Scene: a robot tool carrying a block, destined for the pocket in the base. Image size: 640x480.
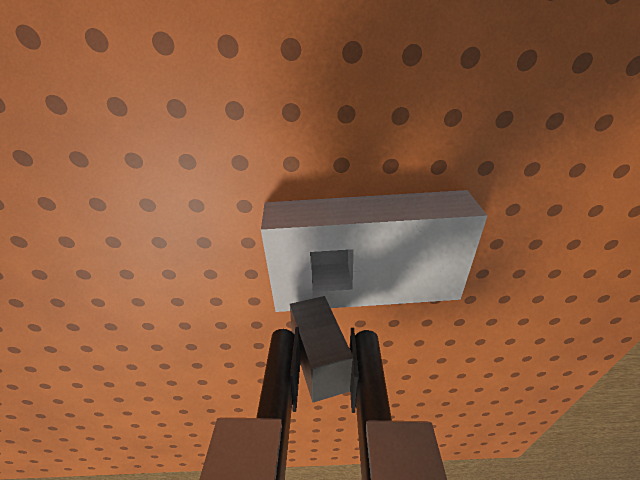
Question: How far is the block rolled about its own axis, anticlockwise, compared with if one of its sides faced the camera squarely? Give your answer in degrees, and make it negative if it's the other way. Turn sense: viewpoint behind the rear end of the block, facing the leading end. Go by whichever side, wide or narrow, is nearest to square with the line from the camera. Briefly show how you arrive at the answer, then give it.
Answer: Across its leading end, its midline runs from (290, 320) to (324, 312)
Square to the camera, that would run from (291, 323) to (324, 309)
So it's rolled about 13° clockwise
=> -13
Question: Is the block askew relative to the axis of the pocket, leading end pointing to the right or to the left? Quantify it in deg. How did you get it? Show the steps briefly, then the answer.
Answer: Leading end at (307, 316)
30 mm back along its center line: (327, 368)
If it were straight, that would be at (309, 373)
The difference has a component of 18.2 px to the right
At about 2.41 px/mm, that's 18.2 / 2.41 = 7.6 mm
Its rear end leans asin(7.6 / 30) = 15° that way, so its leading end points to the left
=> Left, 15°
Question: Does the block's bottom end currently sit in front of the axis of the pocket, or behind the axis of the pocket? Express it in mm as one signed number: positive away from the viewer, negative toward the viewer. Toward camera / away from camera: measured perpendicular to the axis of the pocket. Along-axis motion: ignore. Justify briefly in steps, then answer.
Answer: Leading end at (307, 316), pocket at (332, 271)
Gap along the axis ≈ 4.9 mm
Pushed straight in, it lands at (307, 308)
Its miss has a component of 35.0 px away from the viewer
Scale that way ≈ 1.46 px/mm
Offset = 35.0 / 1.46 = 24.0 mm
=> 24.0
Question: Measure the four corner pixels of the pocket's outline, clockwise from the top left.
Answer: (309, 252), (353, 249), (352, 289), (312, 292)
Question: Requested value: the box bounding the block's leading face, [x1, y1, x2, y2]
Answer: [289, 295, 324, 336]
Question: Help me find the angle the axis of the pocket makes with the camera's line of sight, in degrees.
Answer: 44°
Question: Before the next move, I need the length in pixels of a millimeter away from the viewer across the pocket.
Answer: 1.6
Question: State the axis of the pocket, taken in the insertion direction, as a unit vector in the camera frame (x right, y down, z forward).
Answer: [-0.05, -0.62, 0.79]
